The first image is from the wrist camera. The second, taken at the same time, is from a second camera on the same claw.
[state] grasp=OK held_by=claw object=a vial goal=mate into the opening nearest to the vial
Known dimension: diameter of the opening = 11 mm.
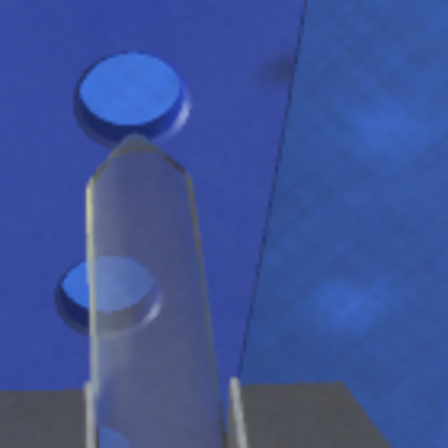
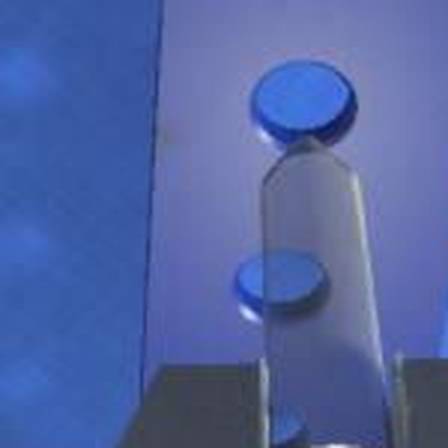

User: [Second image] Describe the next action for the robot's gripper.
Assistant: It's lined up and straight, so slide it straight in.
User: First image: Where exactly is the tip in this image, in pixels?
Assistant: (135, 144)
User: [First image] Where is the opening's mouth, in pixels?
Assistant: (131, 102)
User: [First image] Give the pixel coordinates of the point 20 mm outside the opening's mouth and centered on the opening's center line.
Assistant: (140, 212)
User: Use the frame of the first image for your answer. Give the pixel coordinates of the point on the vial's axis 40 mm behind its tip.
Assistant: (158, 415)
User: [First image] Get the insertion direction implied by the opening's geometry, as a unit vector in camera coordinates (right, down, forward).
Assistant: [-0.01, -0.51, 0.86]
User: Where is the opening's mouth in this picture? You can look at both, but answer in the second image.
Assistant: (303, 108)
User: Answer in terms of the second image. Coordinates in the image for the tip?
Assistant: (305, 145)
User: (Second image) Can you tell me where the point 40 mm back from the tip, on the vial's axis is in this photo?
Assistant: (326, 400)
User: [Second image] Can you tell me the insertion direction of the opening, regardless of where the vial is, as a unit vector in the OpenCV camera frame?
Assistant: [-0.01, -0.51, 0.86]
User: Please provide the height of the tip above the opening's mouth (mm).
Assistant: 7.9 mm
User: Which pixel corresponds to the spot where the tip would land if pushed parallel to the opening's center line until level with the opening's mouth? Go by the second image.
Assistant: (302, 107)
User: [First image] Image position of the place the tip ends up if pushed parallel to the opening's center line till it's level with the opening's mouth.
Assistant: (132, 103)
